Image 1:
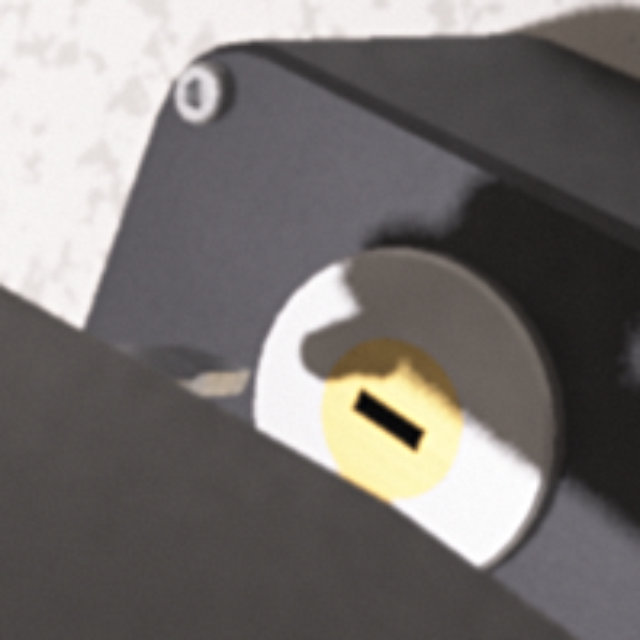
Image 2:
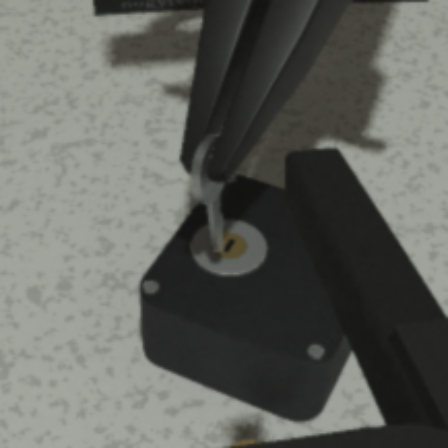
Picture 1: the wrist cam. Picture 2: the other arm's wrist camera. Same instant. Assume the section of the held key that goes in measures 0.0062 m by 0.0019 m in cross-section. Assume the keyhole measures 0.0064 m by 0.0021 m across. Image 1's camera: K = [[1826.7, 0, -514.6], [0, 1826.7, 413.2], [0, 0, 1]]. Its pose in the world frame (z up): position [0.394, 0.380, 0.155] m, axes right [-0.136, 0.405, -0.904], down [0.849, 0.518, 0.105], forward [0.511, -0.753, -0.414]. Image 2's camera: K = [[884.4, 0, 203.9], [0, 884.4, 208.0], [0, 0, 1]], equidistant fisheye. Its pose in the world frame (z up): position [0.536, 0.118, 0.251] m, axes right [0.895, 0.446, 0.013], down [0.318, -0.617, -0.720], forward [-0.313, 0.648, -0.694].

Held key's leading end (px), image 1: (237, 376)
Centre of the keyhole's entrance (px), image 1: (388, 419)
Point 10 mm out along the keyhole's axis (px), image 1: (291, 434)
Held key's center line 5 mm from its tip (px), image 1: (193, 375)
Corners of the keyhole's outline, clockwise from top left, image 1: (361, 385), (428, 430), (417, 454), (350, 409)
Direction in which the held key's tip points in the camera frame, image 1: [0.86, 0.00, 0.51]
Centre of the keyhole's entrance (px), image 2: (229, 245)
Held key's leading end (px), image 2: (219, 250)
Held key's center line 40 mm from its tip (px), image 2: (207, 148)
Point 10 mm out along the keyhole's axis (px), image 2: (230, 224)
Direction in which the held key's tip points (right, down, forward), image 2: [0.10, 0.78, 0.62]
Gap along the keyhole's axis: 0.006 m
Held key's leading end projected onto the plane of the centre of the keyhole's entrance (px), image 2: (219, 263)
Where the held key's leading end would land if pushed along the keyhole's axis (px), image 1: (296, 368)
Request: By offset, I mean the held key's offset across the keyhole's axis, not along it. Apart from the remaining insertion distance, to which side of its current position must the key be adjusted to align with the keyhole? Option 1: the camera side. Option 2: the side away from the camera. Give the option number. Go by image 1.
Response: 1
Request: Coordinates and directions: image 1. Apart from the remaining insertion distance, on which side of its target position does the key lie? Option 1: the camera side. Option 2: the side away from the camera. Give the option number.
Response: 2
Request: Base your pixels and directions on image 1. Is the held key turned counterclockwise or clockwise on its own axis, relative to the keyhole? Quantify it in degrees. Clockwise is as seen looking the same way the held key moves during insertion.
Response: Counterclockwise, 3°
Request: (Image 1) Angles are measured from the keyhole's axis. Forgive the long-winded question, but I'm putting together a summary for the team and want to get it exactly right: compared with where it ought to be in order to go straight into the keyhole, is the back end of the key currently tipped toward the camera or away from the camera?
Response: Toward
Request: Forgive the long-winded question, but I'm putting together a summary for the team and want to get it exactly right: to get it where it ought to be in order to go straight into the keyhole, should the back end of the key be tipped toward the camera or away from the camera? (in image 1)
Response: Away
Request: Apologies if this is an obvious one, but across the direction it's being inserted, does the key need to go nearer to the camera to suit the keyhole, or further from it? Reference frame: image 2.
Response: further
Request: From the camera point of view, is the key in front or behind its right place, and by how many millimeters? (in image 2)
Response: In front, 8 mm
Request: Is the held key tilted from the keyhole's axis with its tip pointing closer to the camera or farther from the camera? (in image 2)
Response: Closer
